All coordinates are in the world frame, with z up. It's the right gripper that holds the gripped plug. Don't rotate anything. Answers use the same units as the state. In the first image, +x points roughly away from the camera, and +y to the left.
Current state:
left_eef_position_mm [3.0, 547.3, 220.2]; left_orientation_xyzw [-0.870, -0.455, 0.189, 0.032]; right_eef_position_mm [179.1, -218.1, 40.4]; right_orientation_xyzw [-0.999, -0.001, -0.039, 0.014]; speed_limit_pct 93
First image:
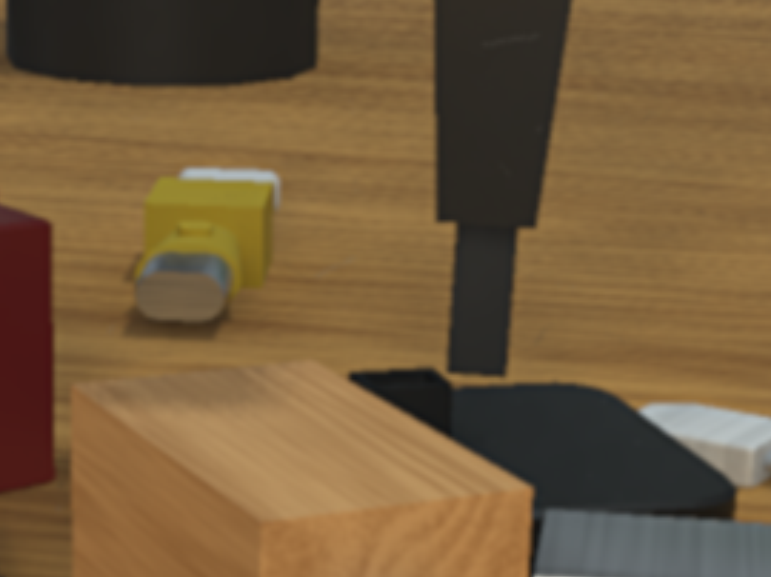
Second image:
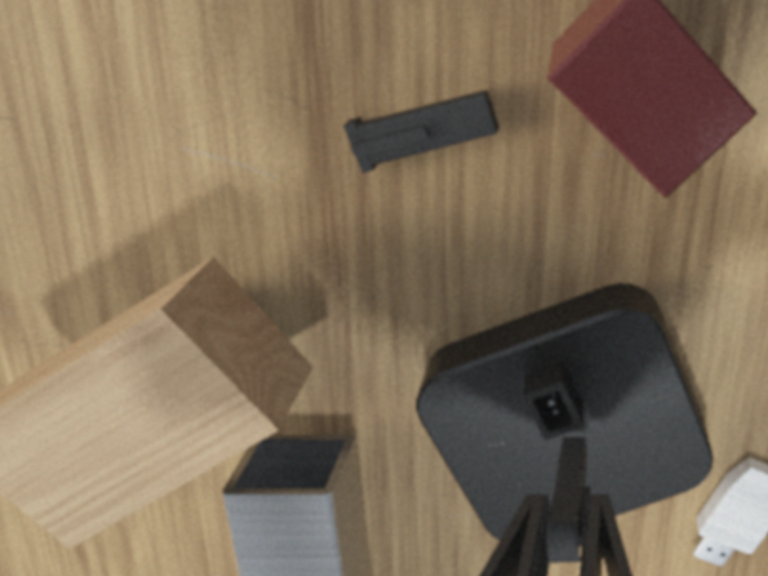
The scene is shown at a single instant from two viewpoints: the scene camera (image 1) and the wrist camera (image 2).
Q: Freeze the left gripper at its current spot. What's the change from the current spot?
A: [0.0, 0.0, 0.0]
